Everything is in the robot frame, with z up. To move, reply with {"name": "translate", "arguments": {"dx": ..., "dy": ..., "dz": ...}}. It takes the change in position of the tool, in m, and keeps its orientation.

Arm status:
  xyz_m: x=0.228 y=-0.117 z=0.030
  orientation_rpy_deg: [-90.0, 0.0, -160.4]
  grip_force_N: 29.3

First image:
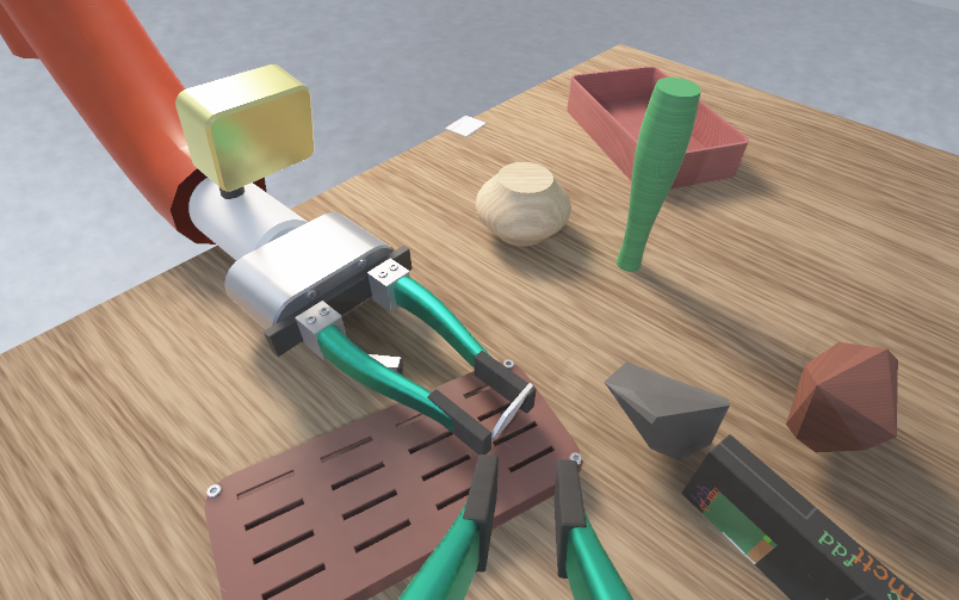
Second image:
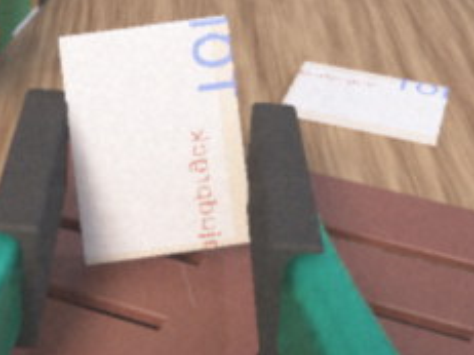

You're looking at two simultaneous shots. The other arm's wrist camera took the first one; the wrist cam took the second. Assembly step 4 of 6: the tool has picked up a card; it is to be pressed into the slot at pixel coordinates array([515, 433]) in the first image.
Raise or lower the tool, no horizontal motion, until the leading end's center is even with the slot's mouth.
{"name": "translate", "arguments": {"dx": 0.000, "dy": 0.000, "dz": -0.002}}
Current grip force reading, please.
29.3 N
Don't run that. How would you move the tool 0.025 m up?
{"name": "translate", "arguments": {"dx": 0.000, "dy": 0.000, "dz": 0.025}}
